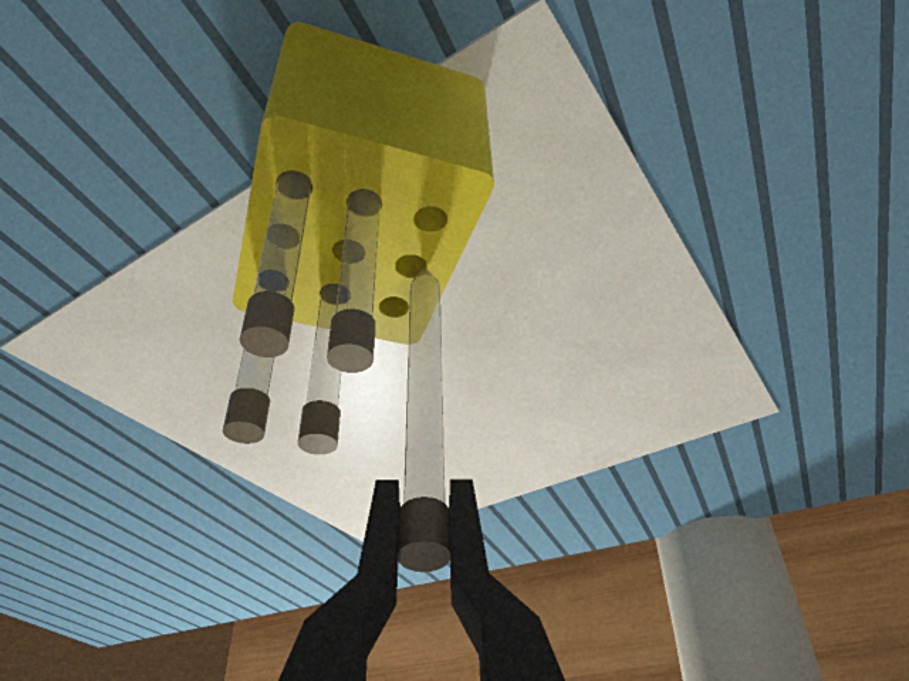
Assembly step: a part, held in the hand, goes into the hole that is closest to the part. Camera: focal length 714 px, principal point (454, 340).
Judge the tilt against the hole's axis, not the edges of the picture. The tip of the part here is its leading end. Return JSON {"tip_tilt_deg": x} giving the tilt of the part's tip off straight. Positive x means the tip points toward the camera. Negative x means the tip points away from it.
{"tip_tilt_deg": -10}
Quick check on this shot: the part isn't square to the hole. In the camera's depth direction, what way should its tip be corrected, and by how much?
Toward the camera, 10°
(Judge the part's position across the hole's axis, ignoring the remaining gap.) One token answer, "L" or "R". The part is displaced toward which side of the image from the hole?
R
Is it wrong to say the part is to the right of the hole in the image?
No
